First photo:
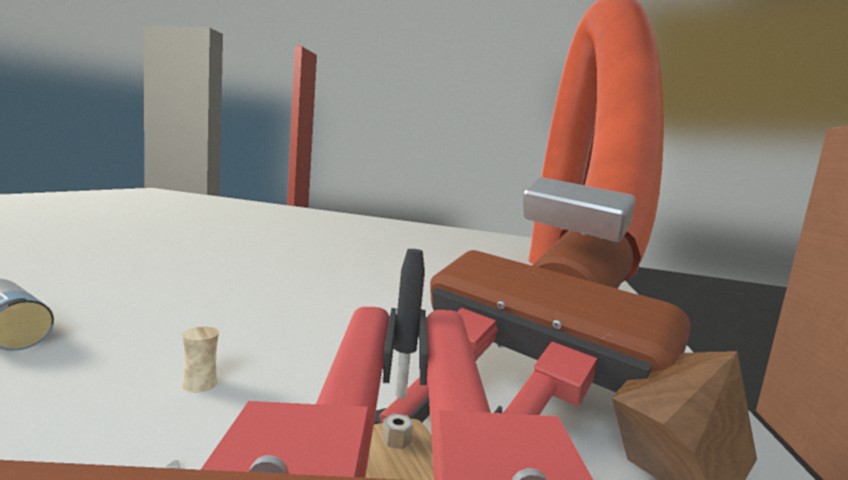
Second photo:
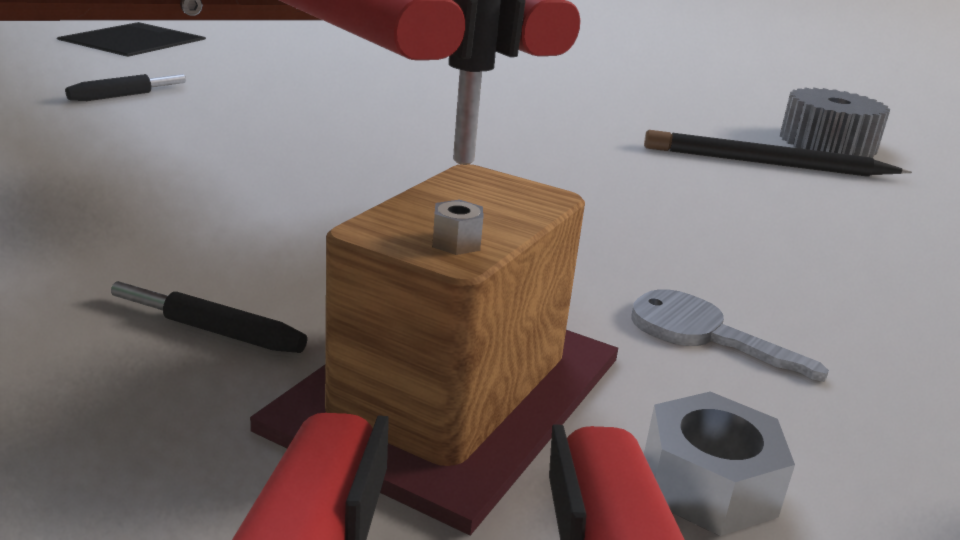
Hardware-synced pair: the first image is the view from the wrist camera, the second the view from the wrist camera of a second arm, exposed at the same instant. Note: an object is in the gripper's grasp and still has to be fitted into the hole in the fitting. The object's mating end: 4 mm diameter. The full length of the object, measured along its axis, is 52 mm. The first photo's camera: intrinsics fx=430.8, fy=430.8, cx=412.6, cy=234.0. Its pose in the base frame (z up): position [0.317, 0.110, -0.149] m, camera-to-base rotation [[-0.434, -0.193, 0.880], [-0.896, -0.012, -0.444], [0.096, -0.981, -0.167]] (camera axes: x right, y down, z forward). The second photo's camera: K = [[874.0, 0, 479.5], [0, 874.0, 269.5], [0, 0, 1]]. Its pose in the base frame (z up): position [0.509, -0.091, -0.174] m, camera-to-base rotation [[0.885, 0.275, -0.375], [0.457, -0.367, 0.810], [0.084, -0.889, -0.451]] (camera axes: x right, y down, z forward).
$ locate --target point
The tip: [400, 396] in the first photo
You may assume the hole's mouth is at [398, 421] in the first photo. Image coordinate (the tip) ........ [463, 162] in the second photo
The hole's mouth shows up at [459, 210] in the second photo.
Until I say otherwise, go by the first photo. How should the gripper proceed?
It's lined up and straight, so guide it straight in.
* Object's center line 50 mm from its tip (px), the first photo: [414, 257]
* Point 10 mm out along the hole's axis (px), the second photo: [463, 160]
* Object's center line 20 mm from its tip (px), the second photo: [472, 54]
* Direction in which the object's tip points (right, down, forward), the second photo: [-0.09, 0.89, 0.45]
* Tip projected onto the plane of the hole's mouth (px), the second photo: [459, 210]
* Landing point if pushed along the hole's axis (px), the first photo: [398, 421]
